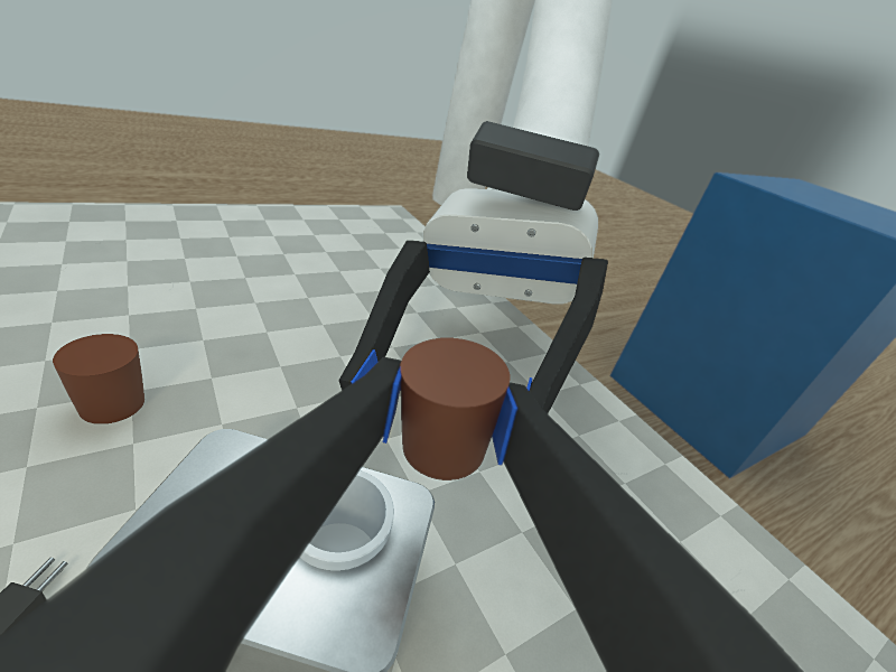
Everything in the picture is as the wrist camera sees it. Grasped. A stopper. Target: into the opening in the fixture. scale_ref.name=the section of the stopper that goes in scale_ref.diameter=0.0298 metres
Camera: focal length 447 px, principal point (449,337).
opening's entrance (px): (341,509)
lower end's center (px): (443,446)
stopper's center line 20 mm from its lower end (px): (450,400)
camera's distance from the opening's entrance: 17.1 cm
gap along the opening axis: 31.9 mm
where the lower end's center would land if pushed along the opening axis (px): (427,505)
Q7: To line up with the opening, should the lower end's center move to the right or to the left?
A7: left
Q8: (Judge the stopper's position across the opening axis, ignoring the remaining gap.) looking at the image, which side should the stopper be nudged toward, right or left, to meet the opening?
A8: left
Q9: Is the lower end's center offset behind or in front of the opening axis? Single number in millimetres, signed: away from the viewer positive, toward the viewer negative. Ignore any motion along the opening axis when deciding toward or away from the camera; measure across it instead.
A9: 7.6
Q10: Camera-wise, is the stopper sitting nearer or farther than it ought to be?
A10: farther
